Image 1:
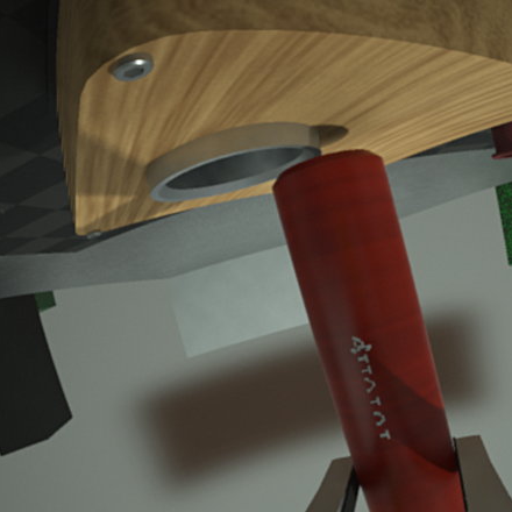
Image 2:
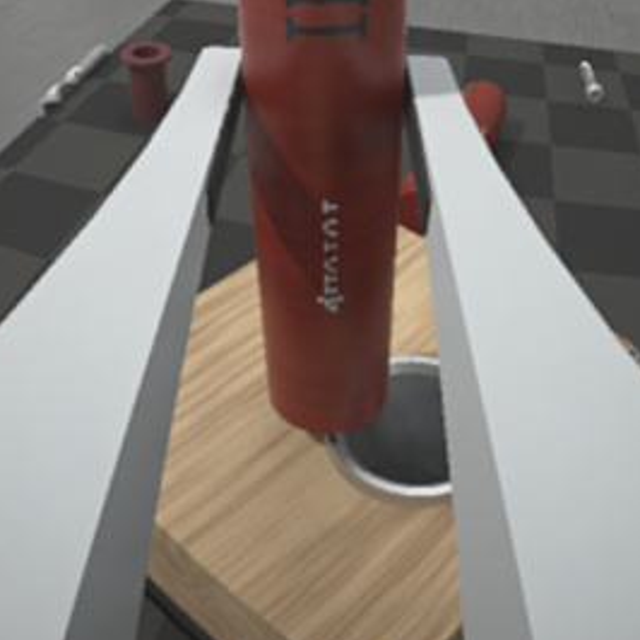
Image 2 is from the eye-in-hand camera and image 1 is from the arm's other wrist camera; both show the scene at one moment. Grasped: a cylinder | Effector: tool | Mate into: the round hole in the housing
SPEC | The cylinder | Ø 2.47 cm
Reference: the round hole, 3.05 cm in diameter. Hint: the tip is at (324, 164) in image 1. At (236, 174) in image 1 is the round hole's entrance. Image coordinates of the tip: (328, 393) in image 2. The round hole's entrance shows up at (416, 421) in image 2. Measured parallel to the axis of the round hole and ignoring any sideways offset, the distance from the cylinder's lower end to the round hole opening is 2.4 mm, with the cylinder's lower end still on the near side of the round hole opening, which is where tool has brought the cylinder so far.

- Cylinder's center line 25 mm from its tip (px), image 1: (353, 272)
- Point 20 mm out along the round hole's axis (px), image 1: (255, 262)
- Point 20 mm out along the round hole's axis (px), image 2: (428, 358)
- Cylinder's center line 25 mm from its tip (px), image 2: (327, 310)
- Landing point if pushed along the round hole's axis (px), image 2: (327, 400)
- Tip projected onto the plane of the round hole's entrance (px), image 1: (322, 154)
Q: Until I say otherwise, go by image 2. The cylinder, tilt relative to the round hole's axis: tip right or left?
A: Right
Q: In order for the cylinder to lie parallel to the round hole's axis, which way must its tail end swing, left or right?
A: Right
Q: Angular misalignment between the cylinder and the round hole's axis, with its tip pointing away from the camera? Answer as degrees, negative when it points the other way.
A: 0.4
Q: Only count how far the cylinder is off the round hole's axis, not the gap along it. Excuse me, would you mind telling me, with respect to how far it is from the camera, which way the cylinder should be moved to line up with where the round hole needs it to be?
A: Nearer the camera
